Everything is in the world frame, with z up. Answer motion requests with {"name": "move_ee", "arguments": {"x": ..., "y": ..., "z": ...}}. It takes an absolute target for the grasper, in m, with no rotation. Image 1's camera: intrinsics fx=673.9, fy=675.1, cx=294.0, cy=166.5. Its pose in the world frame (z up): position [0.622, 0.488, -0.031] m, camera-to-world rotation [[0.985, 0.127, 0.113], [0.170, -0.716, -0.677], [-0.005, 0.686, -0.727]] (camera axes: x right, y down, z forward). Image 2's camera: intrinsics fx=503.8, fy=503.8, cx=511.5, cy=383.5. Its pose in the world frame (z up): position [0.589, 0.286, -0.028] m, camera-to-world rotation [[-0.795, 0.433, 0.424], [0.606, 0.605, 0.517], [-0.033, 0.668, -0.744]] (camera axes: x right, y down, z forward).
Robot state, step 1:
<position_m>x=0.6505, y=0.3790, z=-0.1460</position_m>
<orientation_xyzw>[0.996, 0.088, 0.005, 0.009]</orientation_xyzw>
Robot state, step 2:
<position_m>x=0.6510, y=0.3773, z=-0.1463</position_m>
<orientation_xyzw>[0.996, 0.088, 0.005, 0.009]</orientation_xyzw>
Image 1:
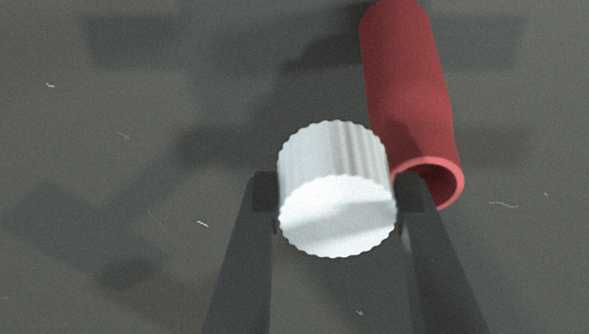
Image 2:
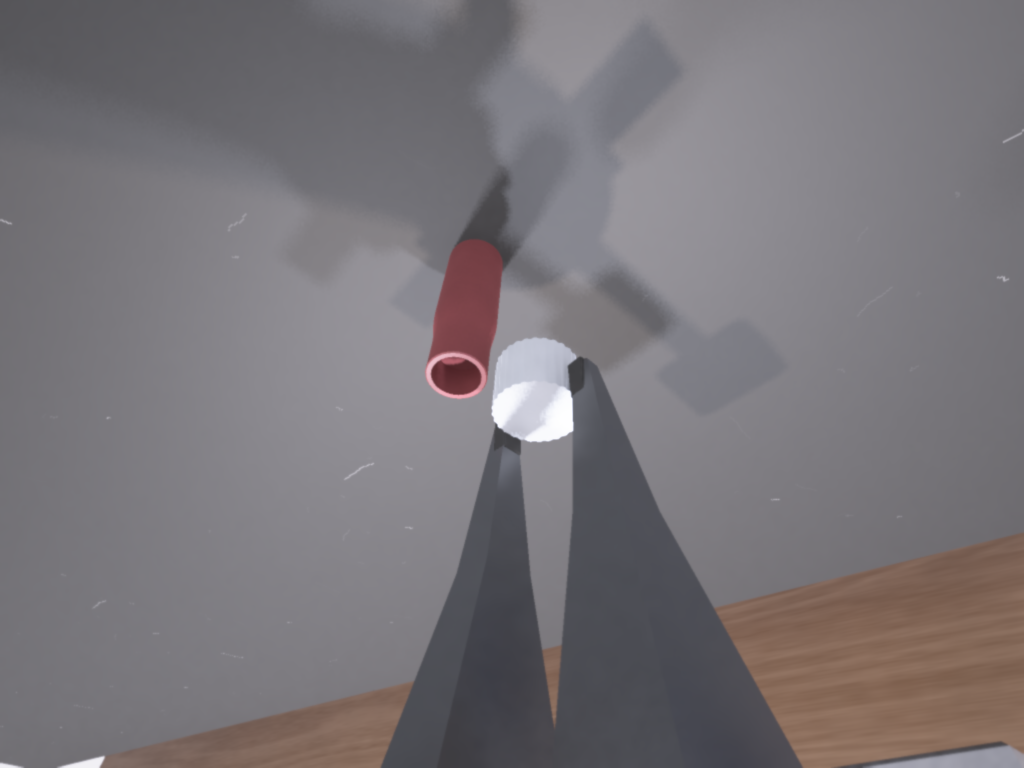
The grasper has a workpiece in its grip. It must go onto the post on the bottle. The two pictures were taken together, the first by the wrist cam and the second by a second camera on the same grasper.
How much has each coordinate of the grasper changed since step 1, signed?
x=0.0005, y=-0.0017, z=-0.0003
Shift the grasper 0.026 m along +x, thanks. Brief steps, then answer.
Now at x=0.6510, y=0.3773, z=-0.1463
Move by x=0.0260, y=0.0000, z=0.0000
x: 0.6510 + 0.0260 = 0.6770
y: 0.3773 + 0.0000 = 0.3773
z: -0.1463 + 0.0000 = -0.1463
=> {"name": "move_ee", "arguments": {"x": 0.6770, "y": 0.3773, "z": -0.1463}}
